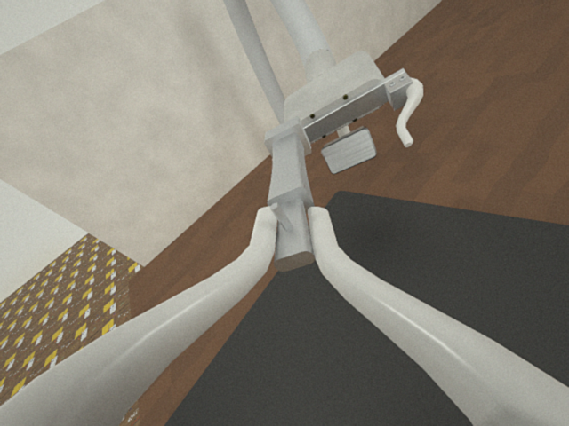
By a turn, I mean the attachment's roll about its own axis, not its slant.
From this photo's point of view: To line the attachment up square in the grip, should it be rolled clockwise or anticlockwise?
Clockwise
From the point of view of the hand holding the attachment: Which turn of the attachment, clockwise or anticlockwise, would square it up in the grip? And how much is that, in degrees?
Clockwise, 26 degrees
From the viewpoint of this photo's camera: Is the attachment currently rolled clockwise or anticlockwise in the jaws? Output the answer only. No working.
Anticlockwise
